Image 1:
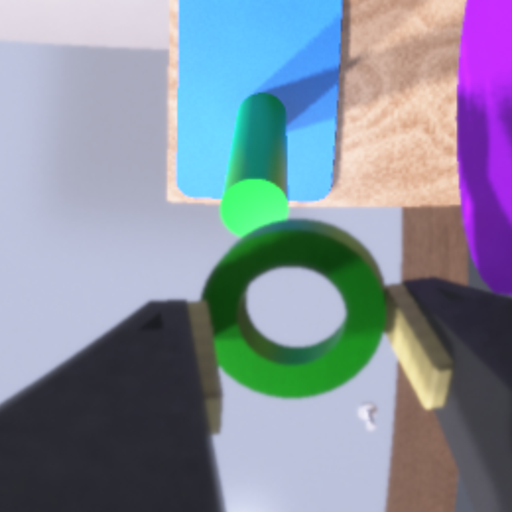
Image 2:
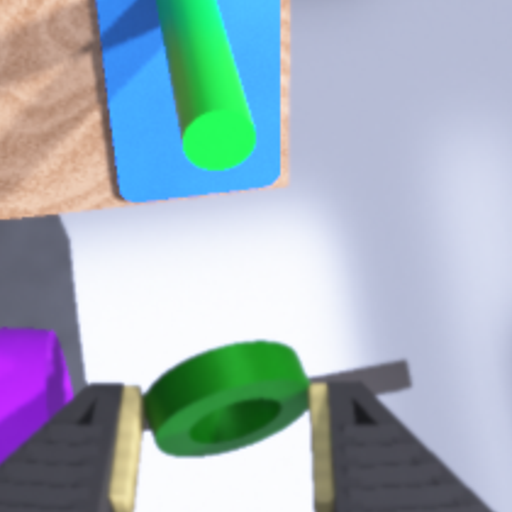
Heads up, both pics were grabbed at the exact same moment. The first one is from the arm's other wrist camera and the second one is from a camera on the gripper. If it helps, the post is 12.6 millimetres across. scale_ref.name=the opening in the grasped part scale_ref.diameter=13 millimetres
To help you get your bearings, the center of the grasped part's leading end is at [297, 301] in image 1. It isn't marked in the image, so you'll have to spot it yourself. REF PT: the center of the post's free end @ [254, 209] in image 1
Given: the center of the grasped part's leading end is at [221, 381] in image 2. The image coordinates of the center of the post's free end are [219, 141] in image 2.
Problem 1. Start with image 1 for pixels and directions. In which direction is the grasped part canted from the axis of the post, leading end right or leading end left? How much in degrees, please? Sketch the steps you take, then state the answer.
Leading end at [297, 301]
10 mm back along its center line: [286, 328]
If it were straight, that would be at [297, 345]
The difference has a component of 12.1 px left
At about 8.73 px/mm, that's 12.1 / 8.73 = 1.4 mm
Its rear end leans asin(1.4 / 10) = 8° that way, so its leading end points right
So: right, 8°
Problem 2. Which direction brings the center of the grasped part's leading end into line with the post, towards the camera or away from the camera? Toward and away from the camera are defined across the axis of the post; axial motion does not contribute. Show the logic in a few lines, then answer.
Image 1: leading end at [297, 301], post at [254, 209]
Image 2: leading end at [221, 381], post at [219, 141]
Let g be the gap along the axis, d the offset away from image 1's camera, and s the offset to the right in image 1
s ≈ 7.1 mm
In image 1 it looks 11.7 mm out along the axis: 0.43 g + 0.9 d - 0.05 s = 11.7
In image 2 it looks 32.0 mm out along the axis: 0.61 g - 0.79 d - 0.1 s = 32.0
Solving: g = 43.8 mm, d = -7.6 mm
So: away
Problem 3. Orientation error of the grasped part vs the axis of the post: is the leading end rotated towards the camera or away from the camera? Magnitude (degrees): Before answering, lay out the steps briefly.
If it were straight, the grasped part would be seen about 33° from end-on
It's seen about 20° from end-on
Its rear end leans 33 - 20 = 13° towards the camera, so its leading end points away from the camera
So: away, 13°
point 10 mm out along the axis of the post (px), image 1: [251, 233]
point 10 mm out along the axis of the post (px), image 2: [228, 178]
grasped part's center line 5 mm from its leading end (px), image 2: [232, 413]
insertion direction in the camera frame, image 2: [-0.22, -0.51, 0.83]
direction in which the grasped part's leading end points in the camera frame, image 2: [-0.35, -0.67, 0.66]
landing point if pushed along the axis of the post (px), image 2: [182, 182]
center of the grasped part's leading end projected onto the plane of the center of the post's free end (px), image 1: [293, 172]
